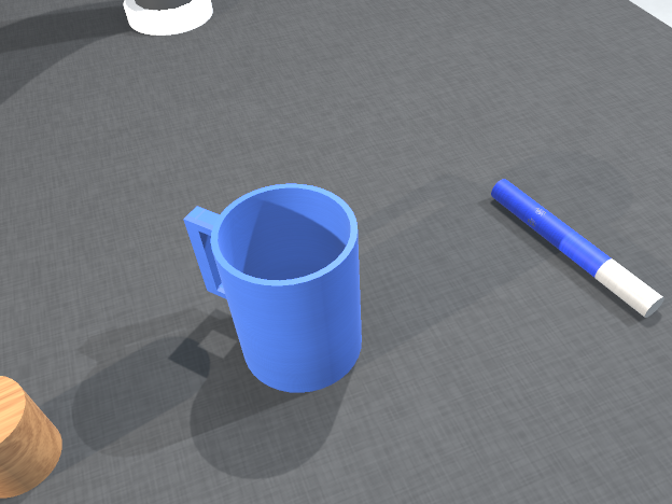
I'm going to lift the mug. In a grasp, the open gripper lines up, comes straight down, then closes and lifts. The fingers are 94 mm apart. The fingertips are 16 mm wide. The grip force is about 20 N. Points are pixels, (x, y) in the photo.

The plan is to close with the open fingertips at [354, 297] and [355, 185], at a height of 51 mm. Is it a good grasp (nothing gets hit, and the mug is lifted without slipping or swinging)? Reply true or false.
false
